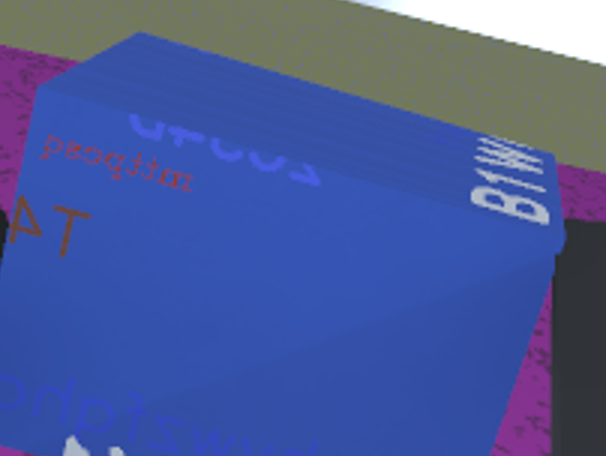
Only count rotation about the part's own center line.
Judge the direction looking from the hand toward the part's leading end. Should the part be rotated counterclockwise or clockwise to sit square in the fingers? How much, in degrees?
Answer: counterclockwise, 16°
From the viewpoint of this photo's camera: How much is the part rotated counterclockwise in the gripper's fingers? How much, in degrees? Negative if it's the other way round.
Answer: -16
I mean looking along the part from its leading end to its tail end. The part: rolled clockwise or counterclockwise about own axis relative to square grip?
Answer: counterclockwise
